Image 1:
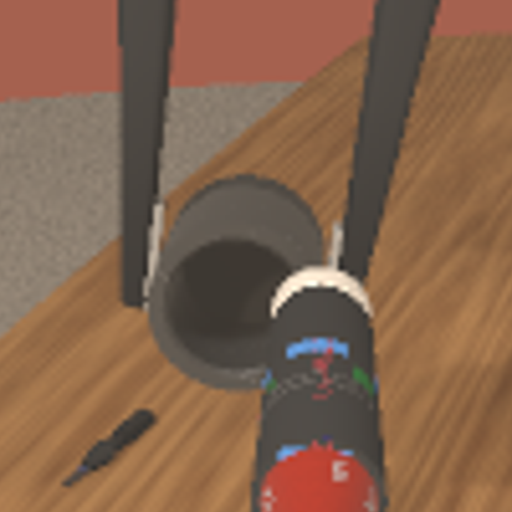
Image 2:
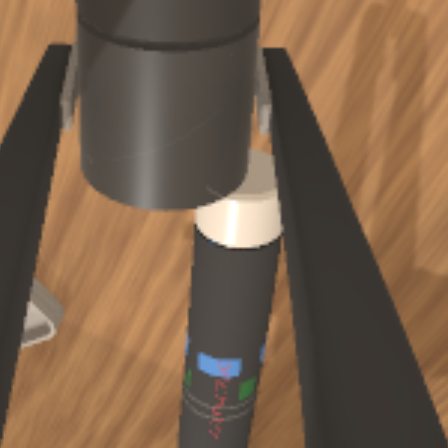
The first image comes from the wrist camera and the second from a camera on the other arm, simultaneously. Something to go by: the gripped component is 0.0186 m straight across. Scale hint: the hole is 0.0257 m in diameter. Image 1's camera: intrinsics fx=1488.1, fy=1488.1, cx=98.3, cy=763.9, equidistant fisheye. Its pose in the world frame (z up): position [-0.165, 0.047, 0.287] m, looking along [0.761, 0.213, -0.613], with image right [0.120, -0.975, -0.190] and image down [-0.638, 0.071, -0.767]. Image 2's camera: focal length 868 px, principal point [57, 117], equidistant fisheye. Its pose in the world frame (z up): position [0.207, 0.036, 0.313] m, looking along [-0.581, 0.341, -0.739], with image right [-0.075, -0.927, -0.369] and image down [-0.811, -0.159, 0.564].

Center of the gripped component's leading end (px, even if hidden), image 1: [321, 313]
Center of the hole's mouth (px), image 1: [235, 308]
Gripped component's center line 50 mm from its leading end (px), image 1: [320, 405]
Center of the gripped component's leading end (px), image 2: [244, 170]
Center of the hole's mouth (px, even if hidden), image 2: [164, 160]
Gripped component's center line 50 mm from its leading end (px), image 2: [225, 347]
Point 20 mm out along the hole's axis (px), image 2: [161, 239]
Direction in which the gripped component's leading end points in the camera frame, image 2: [-0.04, -0.86, -0.51]
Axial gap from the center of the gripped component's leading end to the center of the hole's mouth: 0.7 mm
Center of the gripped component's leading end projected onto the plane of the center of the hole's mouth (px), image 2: [244, 167]
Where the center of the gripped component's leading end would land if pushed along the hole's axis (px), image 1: [321, 312]
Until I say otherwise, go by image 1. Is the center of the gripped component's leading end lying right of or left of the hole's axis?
Right
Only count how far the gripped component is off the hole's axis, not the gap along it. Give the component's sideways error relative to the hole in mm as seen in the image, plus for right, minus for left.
+16.1 mm
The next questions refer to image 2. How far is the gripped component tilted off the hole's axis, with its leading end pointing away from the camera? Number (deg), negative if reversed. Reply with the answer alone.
0
